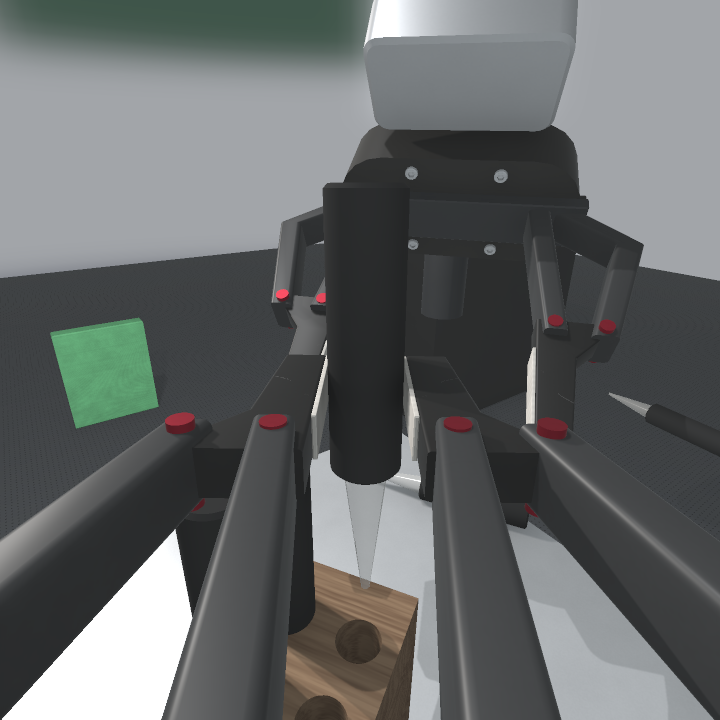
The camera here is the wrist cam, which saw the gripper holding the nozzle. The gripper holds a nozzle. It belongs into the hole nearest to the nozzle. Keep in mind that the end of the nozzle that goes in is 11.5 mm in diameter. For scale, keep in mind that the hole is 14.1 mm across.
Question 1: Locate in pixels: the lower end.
[365, 585]
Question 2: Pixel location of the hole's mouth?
[358, 640]
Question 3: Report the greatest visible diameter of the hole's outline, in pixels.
47
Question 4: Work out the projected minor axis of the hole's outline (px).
44
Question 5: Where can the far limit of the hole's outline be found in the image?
[359, 619]
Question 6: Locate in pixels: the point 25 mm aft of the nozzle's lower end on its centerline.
[365, 512]
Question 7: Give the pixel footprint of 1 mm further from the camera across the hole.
3.2
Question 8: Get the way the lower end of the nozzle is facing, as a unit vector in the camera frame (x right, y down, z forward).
[0.00, 0.94, 0.34]
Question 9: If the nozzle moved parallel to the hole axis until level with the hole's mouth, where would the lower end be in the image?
[364, 641]
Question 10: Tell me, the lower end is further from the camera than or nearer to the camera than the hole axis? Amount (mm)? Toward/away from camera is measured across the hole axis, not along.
0.4 mm nearer
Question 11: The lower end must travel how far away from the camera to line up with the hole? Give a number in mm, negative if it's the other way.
0.4
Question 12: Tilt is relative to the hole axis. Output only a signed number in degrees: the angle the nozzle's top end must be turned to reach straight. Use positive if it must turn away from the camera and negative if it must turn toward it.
-3
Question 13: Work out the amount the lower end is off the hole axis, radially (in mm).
1.7
